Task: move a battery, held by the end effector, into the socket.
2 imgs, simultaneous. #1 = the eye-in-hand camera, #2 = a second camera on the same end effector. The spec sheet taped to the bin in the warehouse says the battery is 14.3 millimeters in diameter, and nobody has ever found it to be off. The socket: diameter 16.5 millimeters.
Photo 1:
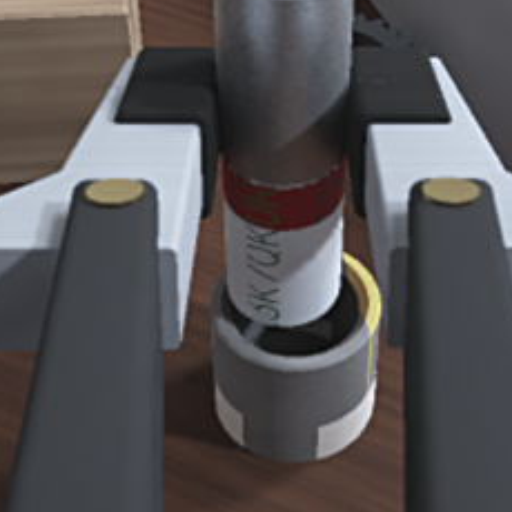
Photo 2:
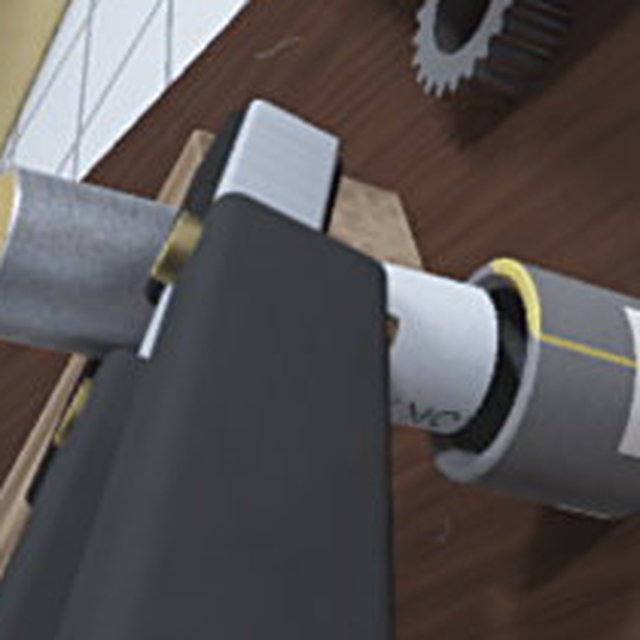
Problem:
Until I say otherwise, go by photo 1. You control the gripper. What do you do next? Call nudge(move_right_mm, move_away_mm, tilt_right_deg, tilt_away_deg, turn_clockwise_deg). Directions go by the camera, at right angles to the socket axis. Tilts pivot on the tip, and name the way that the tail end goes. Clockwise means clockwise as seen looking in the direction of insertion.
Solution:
nudge(1.5, -2.4, 0, 3, 0)
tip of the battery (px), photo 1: [283, 283]
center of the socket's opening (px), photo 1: [295, 299]
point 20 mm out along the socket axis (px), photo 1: [296, 181]
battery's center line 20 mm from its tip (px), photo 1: [283, 170]
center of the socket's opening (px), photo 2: [477, 366]
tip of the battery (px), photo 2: [461, 359]
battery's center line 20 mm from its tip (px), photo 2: [287, 317]
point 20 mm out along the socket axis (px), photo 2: [299, 317]
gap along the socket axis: 0.5 mm
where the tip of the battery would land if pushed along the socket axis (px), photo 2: [465, 360]
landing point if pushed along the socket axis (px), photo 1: [283, 285]
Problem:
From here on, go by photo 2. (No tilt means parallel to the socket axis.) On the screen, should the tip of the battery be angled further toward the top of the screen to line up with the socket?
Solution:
No
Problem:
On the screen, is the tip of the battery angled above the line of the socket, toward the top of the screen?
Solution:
Yes
